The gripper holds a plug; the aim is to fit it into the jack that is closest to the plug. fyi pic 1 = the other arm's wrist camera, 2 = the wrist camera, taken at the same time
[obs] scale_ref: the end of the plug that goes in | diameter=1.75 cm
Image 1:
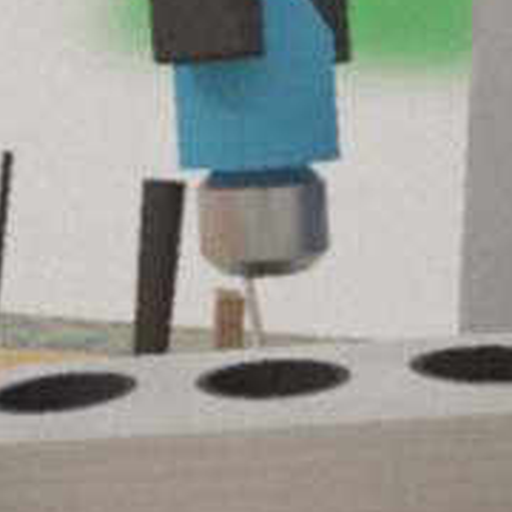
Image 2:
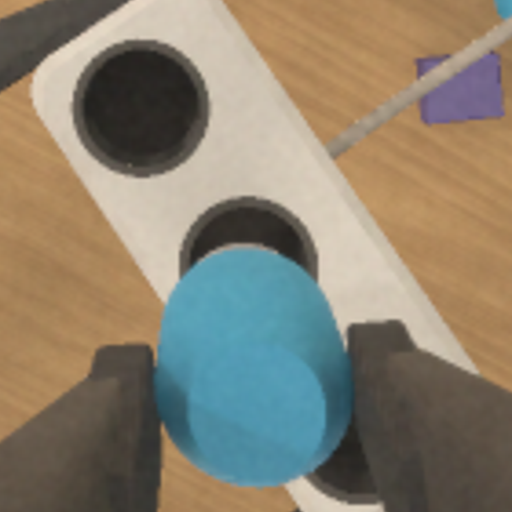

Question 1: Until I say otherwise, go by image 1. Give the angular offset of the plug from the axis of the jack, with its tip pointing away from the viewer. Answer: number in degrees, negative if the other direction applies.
2

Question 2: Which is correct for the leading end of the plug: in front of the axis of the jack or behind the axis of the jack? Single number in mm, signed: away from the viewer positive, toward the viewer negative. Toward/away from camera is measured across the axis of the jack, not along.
-2

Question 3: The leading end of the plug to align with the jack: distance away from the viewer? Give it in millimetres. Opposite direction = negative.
2
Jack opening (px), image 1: (272, 377)
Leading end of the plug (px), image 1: (266, 269)
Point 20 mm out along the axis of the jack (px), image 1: (260, 227)
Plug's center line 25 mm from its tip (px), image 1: (253, 82)
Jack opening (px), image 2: (248, 267)
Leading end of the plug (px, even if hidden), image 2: (244, 302)
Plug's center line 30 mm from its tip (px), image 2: (253, 385)
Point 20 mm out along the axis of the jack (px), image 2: (257, 302)
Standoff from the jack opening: 15 mm
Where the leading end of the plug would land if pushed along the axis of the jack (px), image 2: (238, 276)
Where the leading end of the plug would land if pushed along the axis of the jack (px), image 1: (276, 381)
